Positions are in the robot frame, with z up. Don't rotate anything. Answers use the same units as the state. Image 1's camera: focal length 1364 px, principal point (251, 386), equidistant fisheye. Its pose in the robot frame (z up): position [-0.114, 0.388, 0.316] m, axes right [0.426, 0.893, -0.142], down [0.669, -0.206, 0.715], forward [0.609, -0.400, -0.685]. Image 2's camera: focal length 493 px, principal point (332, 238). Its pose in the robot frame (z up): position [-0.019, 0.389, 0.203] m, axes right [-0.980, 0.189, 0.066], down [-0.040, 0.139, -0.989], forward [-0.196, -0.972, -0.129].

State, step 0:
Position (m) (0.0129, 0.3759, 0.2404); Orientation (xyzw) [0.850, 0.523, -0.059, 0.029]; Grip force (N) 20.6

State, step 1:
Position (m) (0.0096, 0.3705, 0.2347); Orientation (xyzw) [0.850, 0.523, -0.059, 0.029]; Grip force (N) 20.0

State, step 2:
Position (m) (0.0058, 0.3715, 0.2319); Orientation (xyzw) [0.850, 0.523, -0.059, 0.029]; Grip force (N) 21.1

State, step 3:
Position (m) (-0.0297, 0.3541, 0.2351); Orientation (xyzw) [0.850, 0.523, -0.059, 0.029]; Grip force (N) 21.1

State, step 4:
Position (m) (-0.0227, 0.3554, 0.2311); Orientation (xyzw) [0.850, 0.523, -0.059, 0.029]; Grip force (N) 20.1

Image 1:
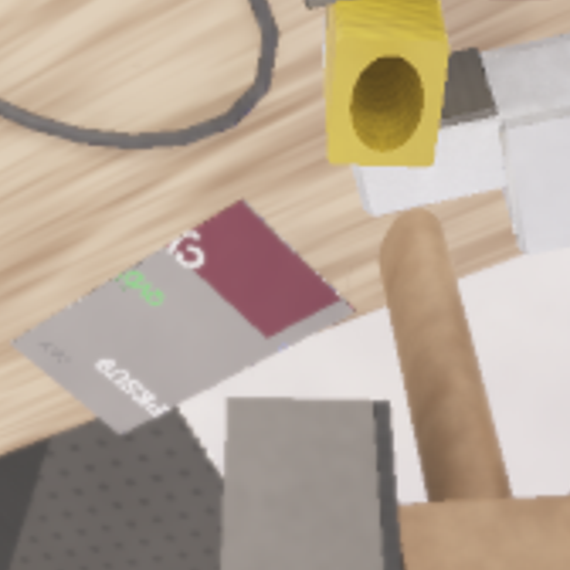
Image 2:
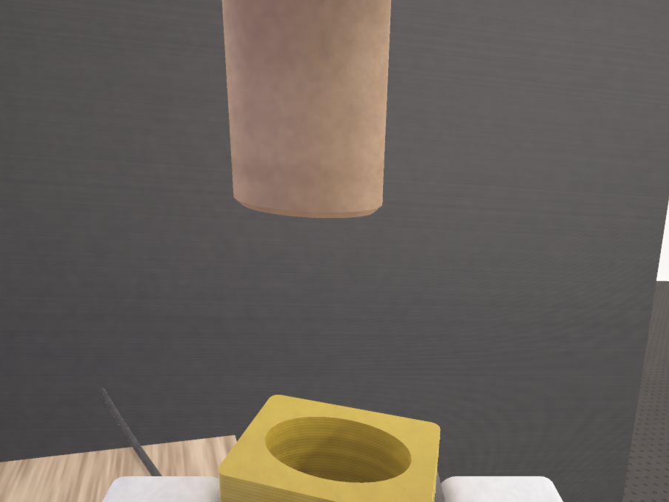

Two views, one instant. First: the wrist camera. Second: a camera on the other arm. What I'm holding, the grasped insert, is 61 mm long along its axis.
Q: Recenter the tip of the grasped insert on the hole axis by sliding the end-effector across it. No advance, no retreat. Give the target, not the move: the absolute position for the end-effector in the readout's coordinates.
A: (-0.0258, 0.3554, 0.2313)

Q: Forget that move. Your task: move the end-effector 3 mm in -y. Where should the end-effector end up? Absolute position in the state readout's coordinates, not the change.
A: (-0.0227, 0.3524, 0.2311)

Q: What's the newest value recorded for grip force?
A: 20.1 N
